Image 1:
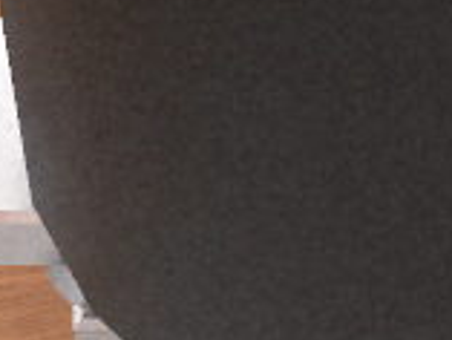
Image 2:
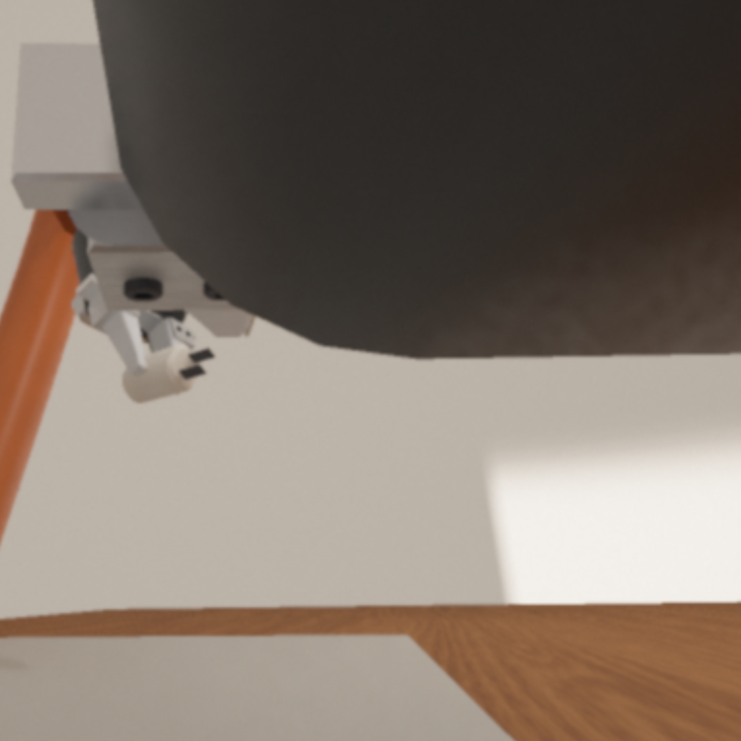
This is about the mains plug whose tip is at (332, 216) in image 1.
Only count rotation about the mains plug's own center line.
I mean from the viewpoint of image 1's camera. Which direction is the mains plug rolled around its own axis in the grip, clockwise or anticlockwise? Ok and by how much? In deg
Anticlockwise, 26 deg
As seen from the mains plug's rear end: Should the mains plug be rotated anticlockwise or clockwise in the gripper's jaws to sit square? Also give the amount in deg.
Clockwise, 26 deg
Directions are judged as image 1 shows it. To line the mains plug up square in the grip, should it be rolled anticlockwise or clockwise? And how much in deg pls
Clockwise, 26 deg
